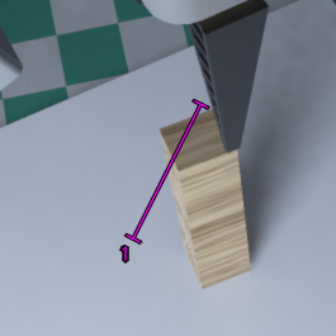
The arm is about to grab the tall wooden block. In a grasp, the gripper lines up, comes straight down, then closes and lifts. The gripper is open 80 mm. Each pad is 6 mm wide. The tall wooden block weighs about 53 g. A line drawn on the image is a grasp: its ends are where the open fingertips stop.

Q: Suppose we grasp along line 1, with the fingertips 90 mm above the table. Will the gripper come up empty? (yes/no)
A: yes
